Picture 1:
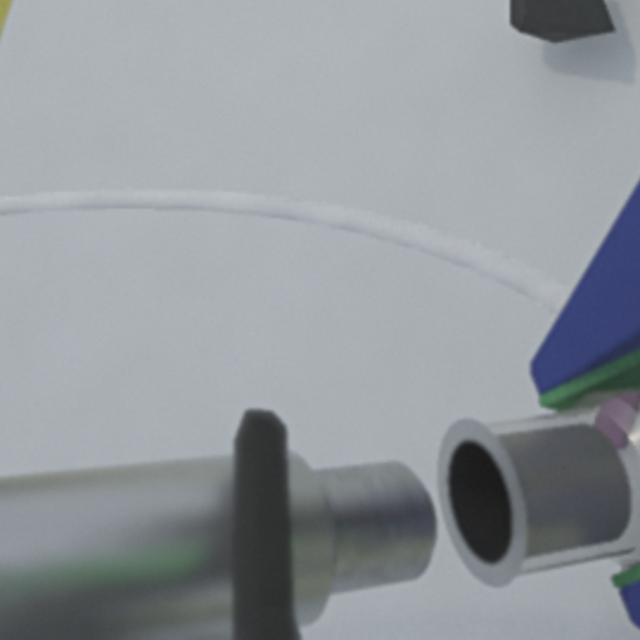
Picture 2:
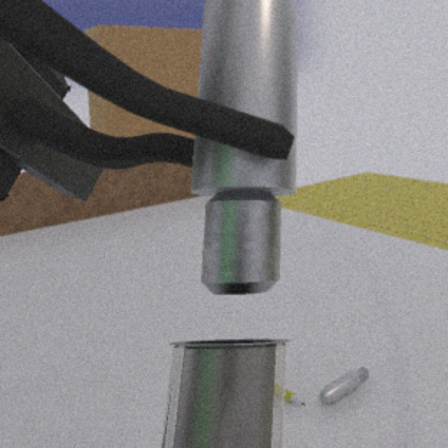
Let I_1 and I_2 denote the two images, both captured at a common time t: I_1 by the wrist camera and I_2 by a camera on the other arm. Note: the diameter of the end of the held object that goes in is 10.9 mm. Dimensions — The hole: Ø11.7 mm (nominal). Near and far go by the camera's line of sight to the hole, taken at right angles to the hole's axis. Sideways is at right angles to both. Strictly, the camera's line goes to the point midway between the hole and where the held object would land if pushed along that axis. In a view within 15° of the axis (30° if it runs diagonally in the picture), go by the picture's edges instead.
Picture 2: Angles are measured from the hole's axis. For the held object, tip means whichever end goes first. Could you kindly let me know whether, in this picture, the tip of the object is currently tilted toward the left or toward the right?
The tip is tilted toward the right.

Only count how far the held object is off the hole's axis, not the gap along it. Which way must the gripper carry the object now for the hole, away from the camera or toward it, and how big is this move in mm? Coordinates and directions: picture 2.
Toward the camera, 2.4 mm.

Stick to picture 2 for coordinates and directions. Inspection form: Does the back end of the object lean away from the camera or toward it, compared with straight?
The back end leans 7° toward the camera.

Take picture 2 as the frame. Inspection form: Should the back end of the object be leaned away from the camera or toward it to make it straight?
The back end should be leaned 7° away from the camera.

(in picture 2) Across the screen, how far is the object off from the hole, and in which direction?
0.7 mm to the right

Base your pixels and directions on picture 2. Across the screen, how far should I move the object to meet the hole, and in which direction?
0.7 mm to the left

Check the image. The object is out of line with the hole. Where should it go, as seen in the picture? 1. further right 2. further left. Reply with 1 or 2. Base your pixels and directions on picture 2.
2
